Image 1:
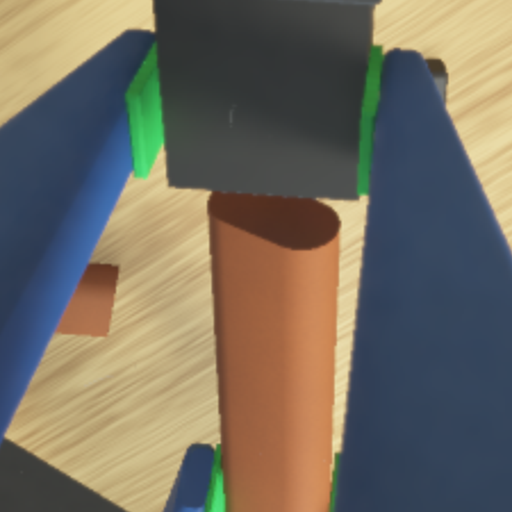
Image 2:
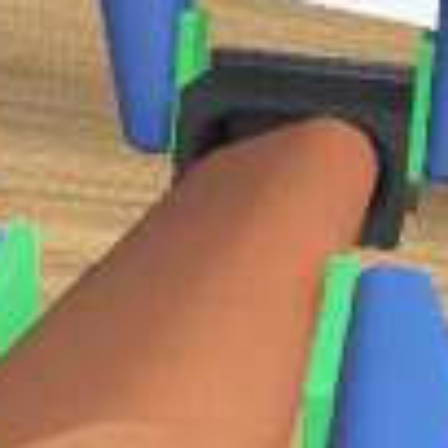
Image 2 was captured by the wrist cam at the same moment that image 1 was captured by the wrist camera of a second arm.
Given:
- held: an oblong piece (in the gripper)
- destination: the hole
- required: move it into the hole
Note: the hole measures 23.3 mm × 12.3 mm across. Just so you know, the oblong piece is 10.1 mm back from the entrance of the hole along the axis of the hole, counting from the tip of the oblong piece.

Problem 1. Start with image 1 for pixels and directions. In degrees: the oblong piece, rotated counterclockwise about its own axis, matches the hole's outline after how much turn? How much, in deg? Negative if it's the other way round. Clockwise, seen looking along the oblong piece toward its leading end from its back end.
-25

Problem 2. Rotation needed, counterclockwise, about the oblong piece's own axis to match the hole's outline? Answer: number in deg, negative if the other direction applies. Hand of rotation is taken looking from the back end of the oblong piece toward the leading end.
-25

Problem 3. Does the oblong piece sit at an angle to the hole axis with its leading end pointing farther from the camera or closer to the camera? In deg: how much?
0 deg

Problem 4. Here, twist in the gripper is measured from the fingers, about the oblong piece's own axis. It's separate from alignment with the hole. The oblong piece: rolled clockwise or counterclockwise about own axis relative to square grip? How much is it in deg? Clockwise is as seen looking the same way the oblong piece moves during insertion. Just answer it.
25 deg counterclockwise

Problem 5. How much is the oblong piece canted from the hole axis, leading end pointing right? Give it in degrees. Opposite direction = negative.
0

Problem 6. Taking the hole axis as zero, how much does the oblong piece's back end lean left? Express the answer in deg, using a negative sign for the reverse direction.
0
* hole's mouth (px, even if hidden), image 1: (273, 160)
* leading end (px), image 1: (273, 211)
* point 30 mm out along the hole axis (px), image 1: (274, 301)
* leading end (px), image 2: (279, 183)
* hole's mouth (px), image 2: (288, 171)
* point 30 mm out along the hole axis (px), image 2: (258, 216)
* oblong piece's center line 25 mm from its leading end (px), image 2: (252, 225)
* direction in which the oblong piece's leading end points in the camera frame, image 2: [0.00, -0.18, 0.98]
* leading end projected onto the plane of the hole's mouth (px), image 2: (288, 170)
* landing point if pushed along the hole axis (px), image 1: (273, 161)

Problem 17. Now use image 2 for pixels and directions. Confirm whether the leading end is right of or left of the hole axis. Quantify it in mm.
0.0 mm
